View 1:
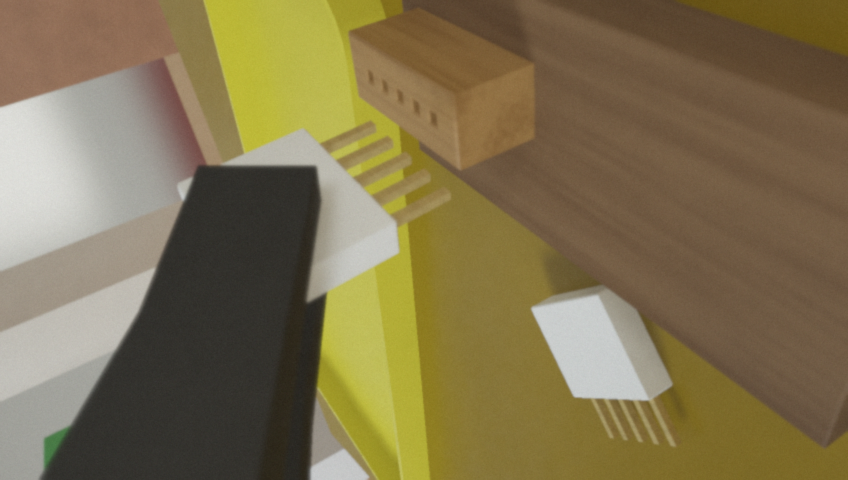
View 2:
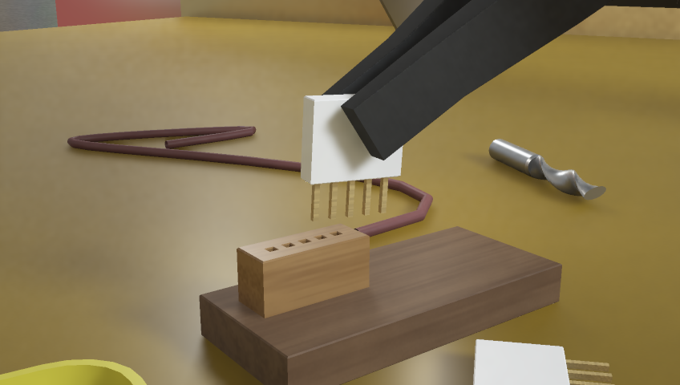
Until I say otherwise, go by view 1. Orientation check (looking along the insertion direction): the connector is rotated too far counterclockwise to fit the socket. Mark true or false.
False
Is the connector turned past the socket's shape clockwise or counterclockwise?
clockwise
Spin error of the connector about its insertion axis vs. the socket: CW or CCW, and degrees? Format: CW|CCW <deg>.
CW 8.9
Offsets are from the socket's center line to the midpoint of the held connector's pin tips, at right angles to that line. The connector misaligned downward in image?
Yes
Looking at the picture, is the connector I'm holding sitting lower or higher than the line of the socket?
lower
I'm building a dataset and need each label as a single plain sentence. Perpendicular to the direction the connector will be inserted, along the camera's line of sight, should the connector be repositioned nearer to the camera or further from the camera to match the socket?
It should be repositioned further from the camera.
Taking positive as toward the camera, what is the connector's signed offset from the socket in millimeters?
+7.6 mm
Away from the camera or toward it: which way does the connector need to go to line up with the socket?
away
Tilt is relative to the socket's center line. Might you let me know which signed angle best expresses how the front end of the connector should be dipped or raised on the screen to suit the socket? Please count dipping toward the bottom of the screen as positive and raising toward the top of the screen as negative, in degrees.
+3.0°
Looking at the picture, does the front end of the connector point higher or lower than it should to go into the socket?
higher
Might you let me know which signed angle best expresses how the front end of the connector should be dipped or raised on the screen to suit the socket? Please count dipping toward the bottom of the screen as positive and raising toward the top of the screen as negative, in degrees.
+3.0°
